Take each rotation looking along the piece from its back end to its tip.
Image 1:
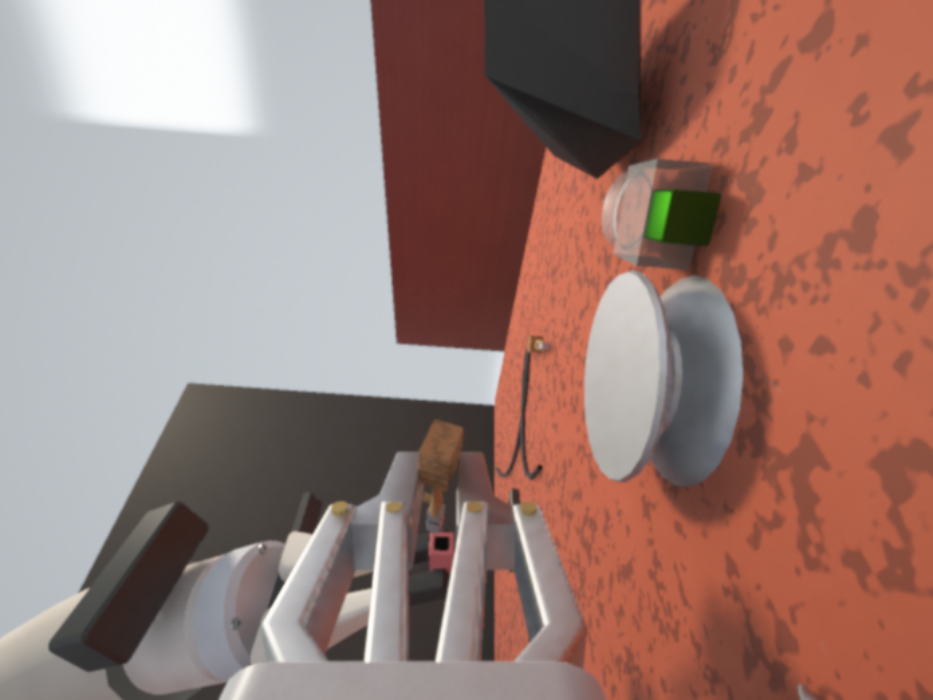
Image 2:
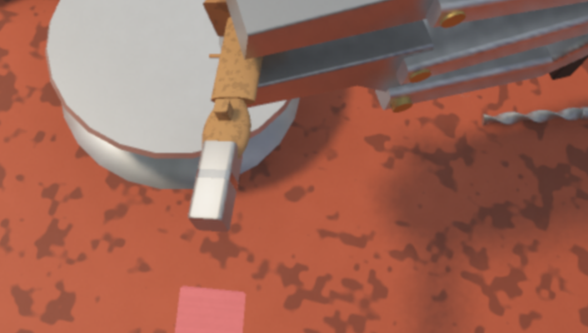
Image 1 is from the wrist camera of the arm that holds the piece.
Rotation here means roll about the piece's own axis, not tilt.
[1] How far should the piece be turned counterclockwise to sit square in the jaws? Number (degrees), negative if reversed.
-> +18
